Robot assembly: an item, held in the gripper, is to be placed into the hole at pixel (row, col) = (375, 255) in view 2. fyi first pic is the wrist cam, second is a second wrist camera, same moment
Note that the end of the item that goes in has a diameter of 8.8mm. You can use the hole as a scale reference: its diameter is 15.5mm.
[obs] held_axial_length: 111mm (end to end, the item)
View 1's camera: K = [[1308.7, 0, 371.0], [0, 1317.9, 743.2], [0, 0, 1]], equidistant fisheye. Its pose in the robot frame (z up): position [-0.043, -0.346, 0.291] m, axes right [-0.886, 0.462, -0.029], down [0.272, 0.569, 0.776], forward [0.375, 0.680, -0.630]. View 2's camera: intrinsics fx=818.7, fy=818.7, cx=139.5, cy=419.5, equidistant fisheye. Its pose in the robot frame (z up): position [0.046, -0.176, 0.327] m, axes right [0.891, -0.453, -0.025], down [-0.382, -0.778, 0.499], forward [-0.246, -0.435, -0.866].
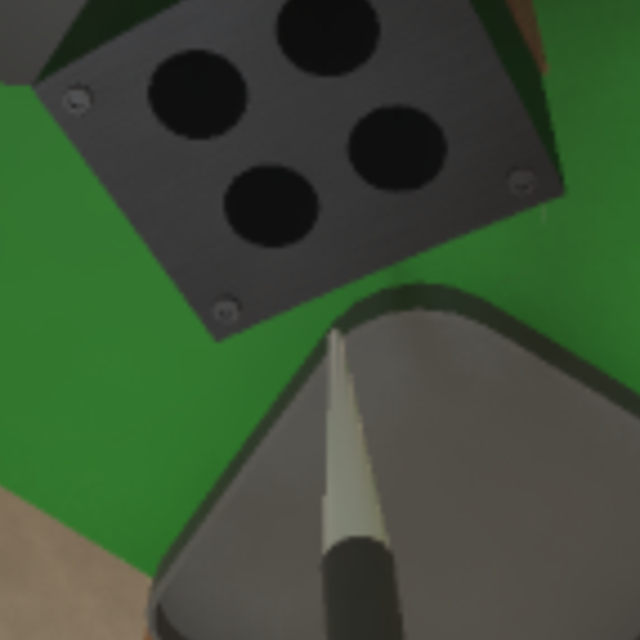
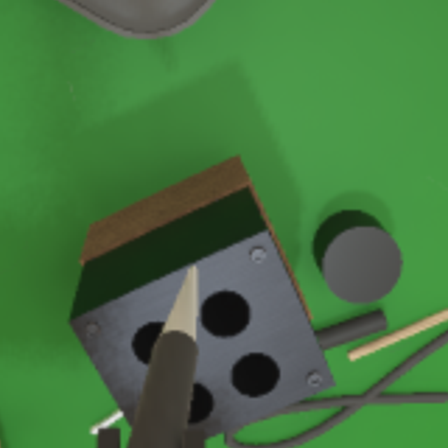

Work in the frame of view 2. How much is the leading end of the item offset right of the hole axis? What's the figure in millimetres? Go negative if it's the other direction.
-12.3
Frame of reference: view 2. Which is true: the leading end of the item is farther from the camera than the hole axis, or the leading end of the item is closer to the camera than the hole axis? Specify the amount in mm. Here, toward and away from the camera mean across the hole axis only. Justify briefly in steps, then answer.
View 2: tip at [193, 268], hole at [255, 375]
View 1: tip at [335, 334], hole at [197, 95]
Let g be the gap along the axis, d the offset away from view 2's camera, and s the offset to the right in view 2
s ≈ -12.3 mm
In view 2 it looks -32.5 mm out along the axis: 0.46 g + 0.89 d + 0.05 s = -32.5
In view 1 it looks 29.2 mm out along the axis: 0.41 g - 0.75 d + 0.51 s = 29.2
Solving: g = 10.8 mm, d = -41.4 mm
Answer: Closer, 41.4 mm
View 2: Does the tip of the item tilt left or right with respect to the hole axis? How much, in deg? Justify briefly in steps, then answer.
Tip at [193, 268]
50 mm back along its center line: [177, 342]
If it were straight, that would be at [201, 343]
The difference has a component of 22.7 px left
At about 4.52 px/mm, that's 22.7 / 4.52 = 5.0 mm
Its back end leans asin(5.0 / 50) = 6° that way, so its tip points right
Answer: Right, 6°
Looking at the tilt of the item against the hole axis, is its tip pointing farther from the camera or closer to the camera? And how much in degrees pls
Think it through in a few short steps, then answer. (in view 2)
Tip at [193, 268]
50 mm back along its center line: [177, 342]
If it were straight, that would be at [201, 343]
The difference has a component of 4.7 px closer to the camera
At about 4.12 px/mm, that's 4.7 / 4.12 = 1.1 mm
Its back end leans asin(1.1 / 50) = 1° that way, so its tip points farther from the camera
Answer: Farther, 1°
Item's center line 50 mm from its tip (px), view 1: [355, 541]
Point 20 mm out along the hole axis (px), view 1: [178, 149]
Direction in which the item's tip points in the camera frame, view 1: [-0.07, -0.77, 0.63]
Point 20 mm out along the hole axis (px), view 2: [262, 406]
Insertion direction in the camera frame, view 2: [0.03, -0.50, 0.87]
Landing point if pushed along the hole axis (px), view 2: [192, 256]
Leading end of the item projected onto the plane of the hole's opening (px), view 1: [338, 300]
